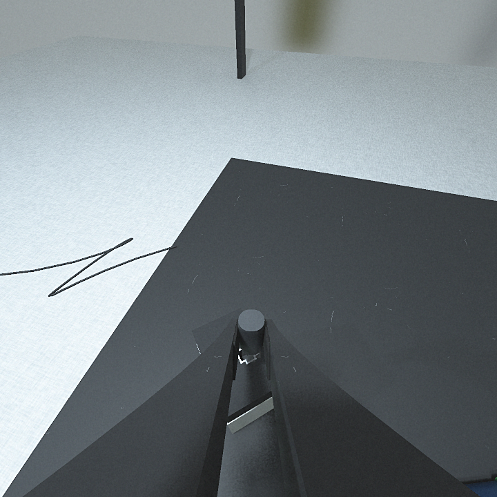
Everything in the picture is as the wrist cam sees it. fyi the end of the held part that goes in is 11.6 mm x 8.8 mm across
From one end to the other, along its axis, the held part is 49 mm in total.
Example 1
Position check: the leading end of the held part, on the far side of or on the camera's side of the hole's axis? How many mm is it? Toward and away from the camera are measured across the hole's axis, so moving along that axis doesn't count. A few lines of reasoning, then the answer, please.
Bottom at (251, 353), hole at (247, 352)
Gap along the axis ≈ 14.0 mm
Pushed straight in, it lands at (251, 360)
Its miss has a component of 7.7 px towards the camera
Scale that way ≈ 1.47 px/mm
Offset = 7.7 / 1.47 = 5.2 mm
Answer: camera's side, 5.2 mm
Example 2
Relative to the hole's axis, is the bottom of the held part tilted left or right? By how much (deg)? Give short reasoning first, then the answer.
Bottom at (251, 353)
30 mm back along its center line: (251, 334)
If it were straight, that would be at (251, 334)
The difference has a component of 0.0 px right
At about 1.78 px/mm, that's 0.0 / 1.78 = 0.0 mm
Its back end leans asin(0.0 / 30) = 0° that way
Answer: 0°
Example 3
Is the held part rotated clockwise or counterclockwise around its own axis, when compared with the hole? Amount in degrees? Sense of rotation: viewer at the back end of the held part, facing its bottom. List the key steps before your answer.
Across its bottom, its midline runs from (242, 353) to (260, 353)
Matched to the hole, that would run from (243, 357) to (259, 349)
So it's rolled about 28° clockwise
Answer: clockwise, 28°
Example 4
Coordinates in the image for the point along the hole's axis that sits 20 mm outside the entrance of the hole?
(246, 341)
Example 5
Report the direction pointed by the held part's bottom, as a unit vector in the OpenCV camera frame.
[0.00, 0.65, 0.76]
